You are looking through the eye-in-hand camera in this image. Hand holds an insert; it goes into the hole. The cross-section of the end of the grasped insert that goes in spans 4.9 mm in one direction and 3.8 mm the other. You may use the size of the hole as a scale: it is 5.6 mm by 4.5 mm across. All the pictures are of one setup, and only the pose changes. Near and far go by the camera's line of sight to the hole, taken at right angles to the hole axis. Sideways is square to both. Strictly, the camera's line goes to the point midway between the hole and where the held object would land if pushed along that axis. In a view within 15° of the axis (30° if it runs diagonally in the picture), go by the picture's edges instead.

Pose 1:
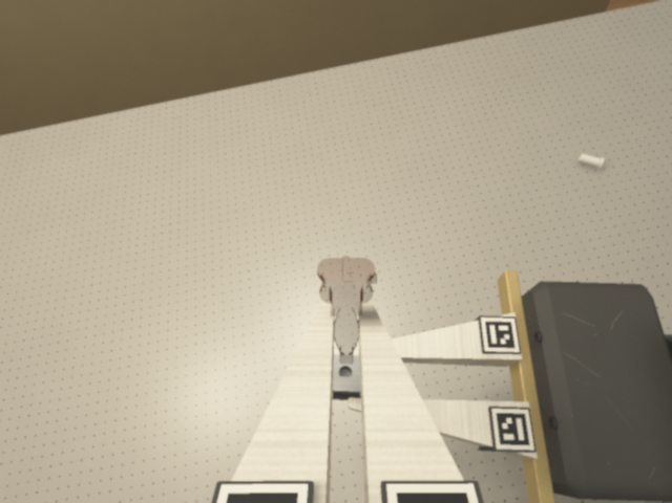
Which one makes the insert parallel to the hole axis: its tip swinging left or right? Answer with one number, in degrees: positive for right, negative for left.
-5
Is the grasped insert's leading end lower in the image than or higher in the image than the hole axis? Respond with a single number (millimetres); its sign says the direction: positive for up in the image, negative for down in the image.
0.3
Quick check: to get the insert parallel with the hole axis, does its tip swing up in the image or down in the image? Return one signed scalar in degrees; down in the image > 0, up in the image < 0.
-11
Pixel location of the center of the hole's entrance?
(345, 372)
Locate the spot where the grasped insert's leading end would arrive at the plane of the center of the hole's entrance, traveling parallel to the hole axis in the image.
(341, 371)

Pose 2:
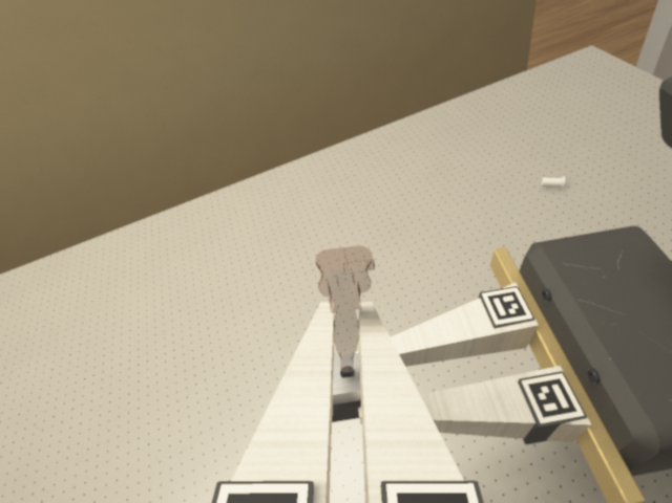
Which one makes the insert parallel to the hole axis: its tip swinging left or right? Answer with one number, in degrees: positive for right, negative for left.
0
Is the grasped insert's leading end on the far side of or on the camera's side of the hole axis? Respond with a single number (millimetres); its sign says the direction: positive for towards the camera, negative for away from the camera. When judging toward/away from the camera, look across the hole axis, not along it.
0.0
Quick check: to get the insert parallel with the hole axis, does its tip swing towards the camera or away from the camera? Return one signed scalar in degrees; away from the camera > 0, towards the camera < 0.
0
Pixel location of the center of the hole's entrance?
(347, 372)
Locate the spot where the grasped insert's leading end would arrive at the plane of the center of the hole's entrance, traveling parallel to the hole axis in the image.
(347, 372)

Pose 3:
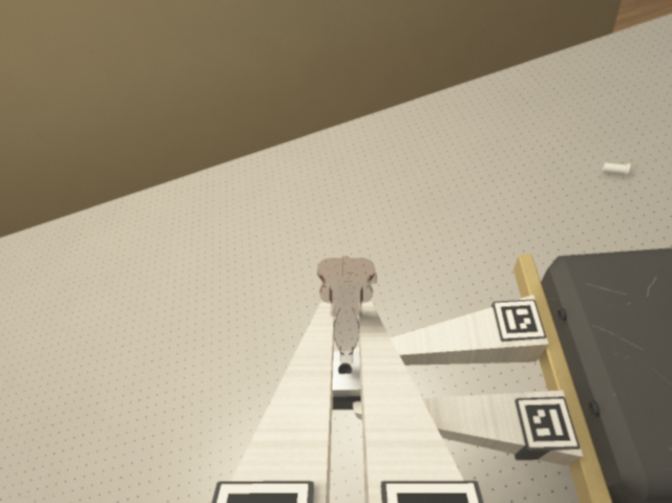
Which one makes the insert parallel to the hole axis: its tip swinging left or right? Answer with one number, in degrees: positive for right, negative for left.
3
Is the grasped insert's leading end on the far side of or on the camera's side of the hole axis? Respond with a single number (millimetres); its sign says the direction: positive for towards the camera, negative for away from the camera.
-0.5
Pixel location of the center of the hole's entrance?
(344, 369)
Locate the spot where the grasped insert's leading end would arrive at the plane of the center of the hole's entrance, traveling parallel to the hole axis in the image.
(347, 367)

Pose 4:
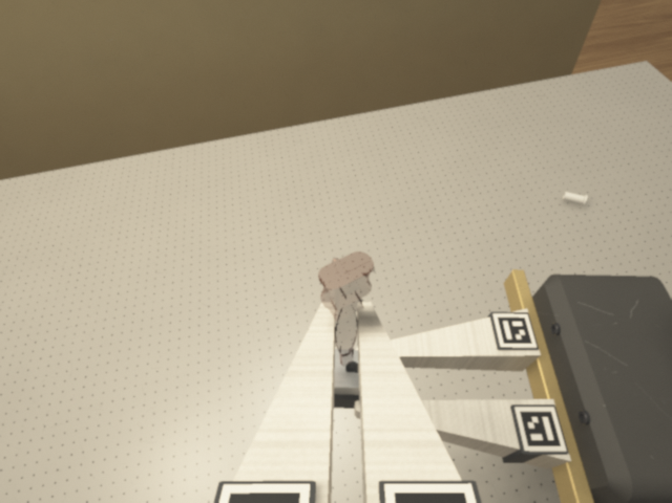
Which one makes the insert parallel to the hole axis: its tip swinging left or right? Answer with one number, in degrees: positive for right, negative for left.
-6
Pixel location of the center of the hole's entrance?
(352, 368)
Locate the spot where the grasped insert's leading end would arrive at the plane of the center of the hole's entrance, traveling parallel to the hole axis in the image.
(344, 367)

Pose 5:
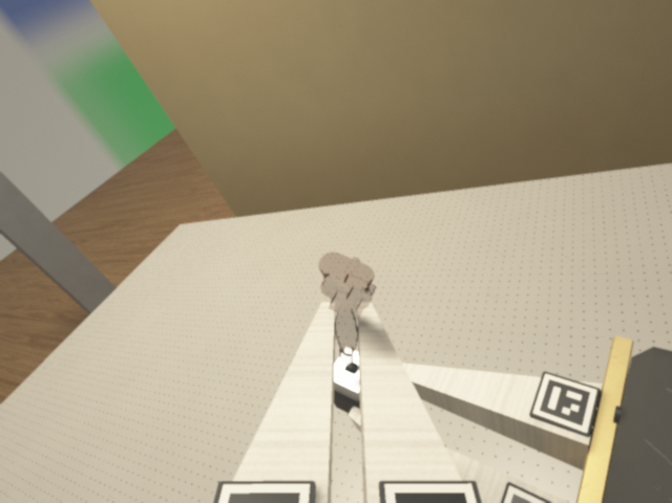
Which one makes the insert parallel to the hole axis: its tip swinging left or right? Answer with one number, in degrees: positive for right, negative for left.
8
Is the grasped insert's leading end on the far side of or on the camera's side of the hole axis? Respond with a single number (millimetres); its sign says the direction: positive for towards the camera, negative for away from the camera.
1.5
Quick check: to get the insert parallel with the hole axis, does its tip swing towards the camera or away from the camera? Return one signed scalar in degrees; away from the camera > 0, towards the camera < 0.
-16
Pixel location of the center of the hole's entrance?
(351, 368)
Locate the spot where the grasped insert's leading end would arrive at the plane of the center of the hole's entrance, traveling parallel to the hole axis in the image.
(351, 372)

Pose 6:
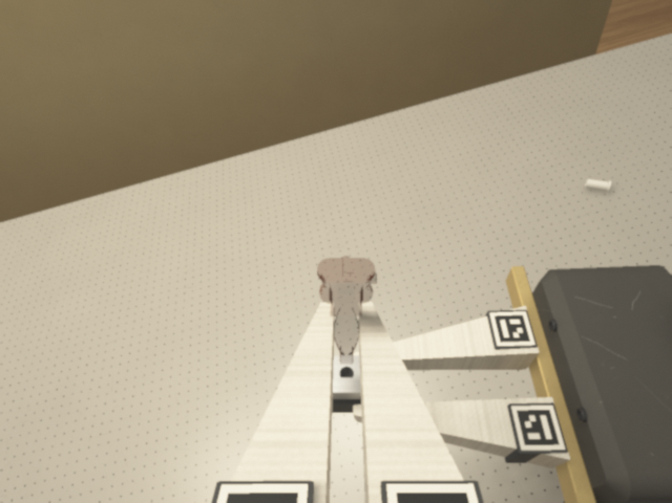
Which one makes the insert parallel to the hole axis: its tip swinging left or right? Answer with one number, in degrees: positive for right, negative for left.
0
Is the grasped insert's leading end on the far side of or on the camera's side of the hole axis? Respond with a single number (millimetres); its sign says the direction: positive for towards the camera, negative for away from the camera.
0.0
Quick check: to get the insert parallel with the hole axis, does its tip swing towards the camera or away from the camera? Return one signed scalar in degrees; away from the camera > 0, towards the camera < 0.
0
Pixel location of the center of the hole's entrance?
(346, 373)
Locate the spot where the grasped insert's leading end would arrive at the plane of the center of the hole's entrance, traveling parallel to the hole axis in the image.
(346, 373)

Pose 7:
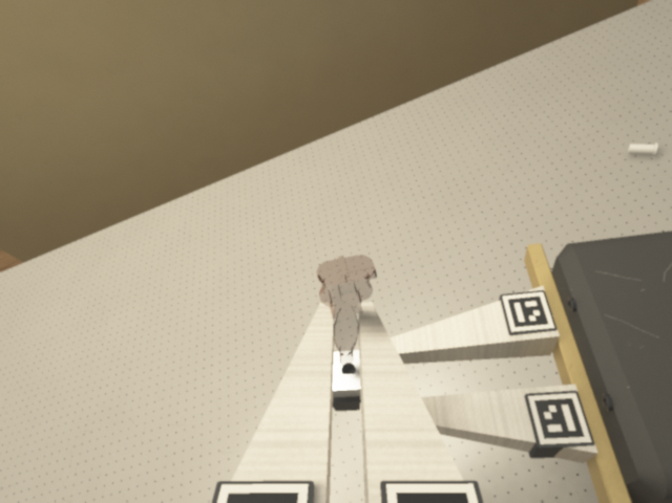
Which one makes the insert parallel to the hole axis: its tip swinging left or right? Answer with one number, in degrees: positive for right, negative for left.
8
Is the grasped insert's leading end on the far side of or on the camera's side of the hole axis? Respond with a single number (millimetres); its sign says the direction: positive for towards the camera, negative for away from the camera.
-1.0
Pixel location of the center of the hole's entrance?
(348, 369)
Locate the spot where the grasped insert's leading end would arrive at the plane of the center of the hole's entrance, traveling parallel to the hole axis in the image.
(348, 366)
